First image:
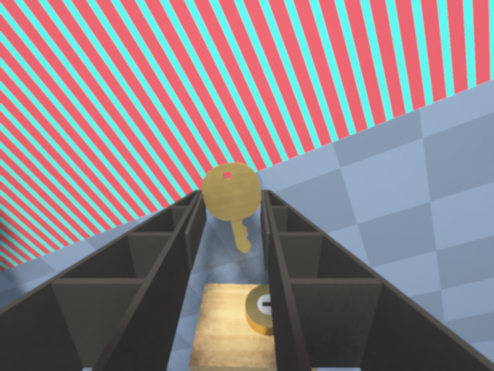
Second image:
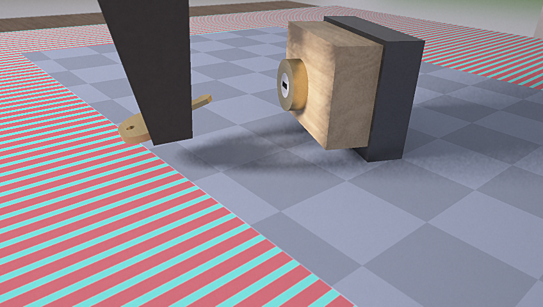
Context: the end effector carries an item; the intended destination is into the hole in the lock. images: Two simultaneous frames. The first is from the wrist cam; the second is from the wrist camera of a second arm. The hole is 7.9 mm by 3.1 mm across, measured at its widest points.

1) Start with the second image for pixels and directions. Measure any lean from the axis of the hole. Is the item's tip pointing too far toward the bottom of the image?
No
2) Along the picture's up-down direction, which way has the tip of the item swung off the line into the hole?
Upward
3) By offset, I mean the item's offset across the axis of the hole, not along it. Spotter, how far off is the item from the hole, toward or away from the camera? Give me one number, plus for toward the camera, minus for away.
+13 mm
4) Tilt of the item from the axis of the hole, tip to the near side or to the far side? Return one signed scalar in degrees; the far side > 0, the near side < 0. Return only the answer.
+7
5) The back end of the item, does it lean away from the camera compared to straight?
No
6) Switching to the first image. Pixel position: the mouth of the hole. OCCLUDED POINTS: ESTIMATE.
(268, 304)
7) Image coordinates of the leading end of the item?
(245, 251)
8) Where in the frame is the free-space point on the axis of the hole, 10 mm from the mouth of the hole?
(269, 293)
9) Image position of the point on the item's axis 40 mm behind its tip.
(228, 175)
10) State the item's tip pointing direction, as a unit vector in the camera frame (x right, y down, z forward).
[0.21, 0.95, 0.22]
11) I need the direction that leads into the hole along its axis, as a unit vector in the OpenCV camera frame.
[0.00, 0.87, 0.50]
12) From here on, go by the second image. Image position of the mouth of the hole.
(284, 85)
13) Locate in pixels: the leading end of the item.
(210, 96)
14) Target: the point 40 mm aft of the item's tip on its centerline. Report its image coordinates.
(132, 130)
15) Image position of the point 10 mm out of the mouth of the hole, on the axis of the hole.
(267, 86)
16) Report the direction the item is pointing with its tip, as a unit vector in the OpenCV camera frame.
[0.84, -0.43, 0.32]
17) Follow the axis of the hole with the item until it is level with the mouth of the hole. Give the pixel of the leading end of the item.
(293, 92)
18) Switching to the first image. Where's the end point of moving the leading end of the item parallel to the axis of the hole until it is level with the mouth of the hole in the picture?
(246, 304)
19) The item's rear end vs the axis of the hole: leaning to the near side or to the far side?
Far side
